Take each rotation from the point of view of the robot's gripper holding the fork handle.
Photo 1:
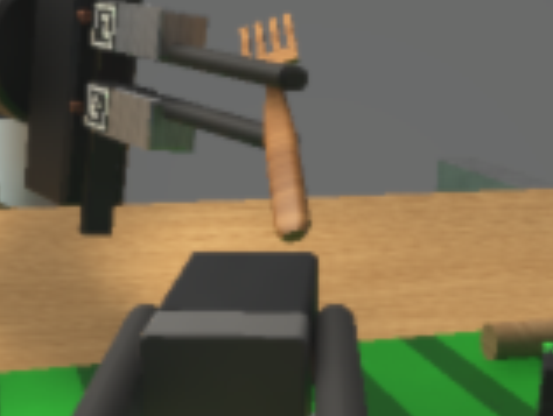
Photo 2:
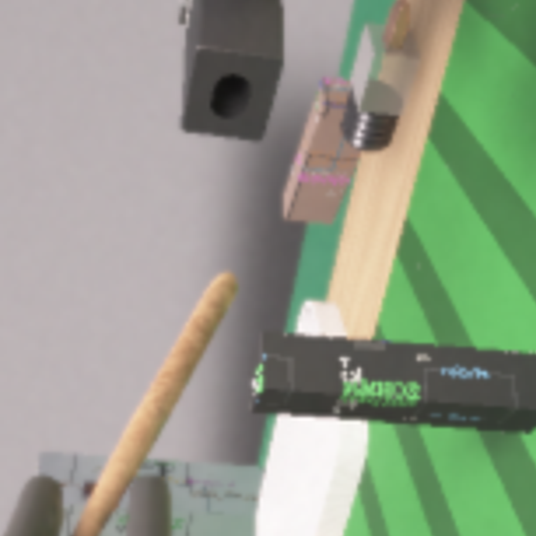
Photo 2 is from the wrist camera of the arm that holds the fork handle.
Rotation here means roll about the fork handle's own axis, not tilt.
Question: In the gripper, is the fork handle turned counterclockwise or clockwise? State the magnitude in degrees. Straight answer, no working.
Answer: Clockwise, 27°
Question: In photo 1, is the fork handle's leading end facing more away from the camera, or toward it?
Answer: Toward
